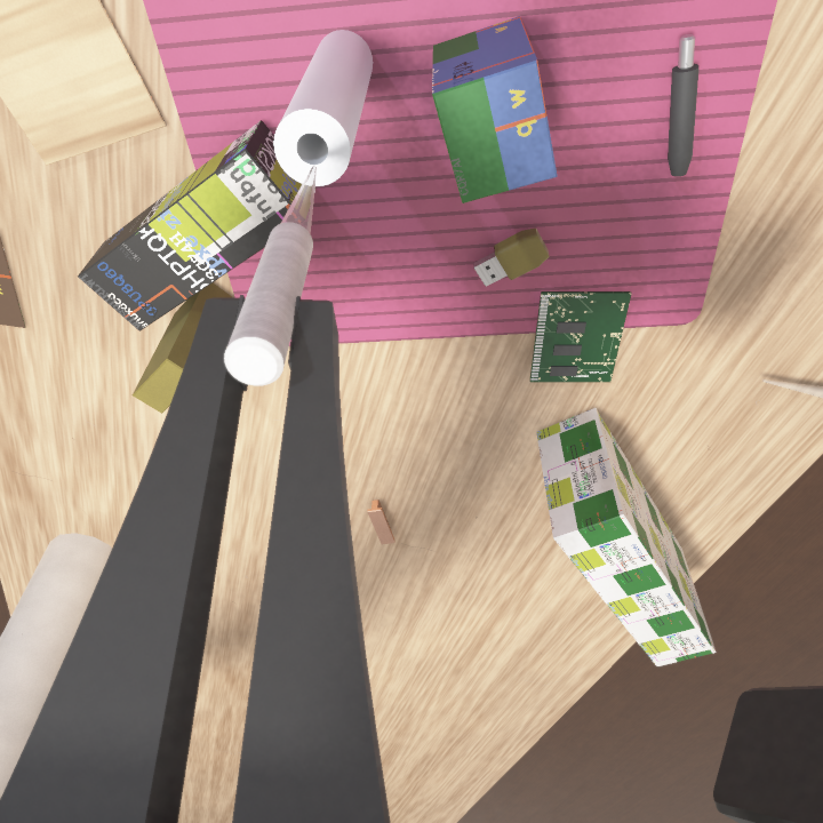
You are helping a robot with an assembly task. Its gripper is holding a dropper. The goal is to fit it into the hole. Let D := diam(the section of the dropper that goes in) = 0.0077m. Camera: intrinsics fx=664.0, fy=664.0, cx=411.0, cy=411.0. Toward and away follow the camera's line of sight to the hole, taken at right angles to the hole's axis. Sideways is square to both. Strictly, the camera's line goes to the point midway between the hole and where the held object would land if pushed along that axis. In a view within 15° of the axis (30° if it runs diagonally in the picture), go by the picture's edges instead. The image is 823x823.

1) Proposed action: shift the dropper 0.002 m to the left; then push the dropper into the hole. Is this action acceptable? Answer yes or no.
No. Swing the dropper's rear end 5° further from the camera, pivoting on its tip. Then make that move, and guide it straight in.
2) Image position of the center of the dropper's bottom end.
(314, 168)
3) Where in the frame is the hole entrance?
(312, 149)
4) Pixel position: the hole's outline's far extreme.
(307, 163)
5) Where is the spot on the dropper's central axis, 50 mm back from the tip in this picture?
(290, 244)
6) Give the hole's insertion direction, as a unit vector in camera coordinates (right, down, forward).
[0.03, -0.67, 0.74]
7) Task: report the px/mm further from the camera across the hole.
3.4
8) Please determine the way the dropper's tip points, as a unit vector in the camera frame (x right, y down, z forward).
[-0.01, -0.62, 0.79]
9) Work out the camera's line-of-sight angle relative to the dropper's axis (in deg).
19°
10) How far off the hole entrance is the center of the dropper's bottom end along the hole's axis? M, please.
0.011 m
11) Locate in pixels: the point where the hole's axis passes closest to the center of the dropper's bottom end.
(306, 163)
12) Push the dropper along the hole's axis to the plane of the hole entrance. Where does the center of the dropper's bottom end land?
(319, 153)
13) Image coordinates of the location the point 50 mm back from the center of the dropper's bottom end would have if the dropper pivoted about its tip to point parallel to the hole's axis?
(283, 259)
